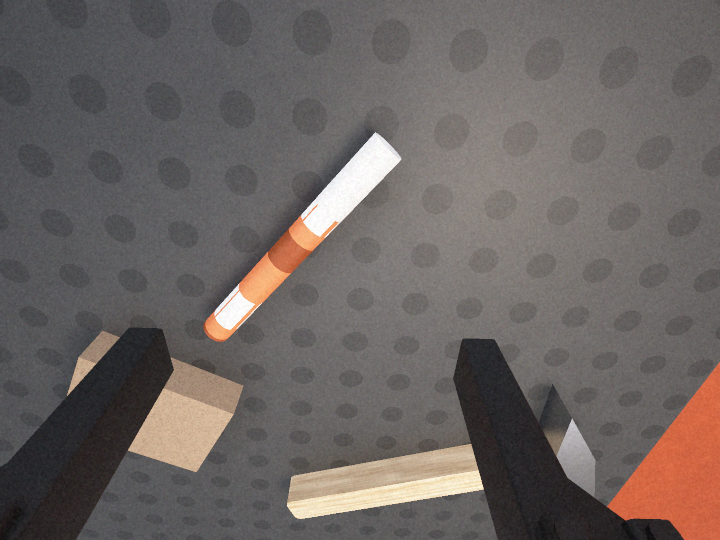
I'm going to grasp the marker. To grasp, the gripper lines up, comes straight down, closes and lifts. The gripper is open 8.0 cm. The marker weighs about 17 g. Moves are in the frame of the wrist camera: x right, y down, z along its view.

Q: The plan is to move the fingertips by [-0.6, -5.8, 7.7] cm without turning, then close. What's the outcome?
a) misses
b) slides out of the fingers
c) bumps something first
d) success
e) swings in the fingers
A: d

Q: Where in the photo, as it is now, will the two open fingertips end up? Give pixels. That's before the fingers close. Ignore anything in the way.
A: [236, 194] and [404, 200]

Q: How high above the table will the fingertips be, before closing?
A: 0.5 cm
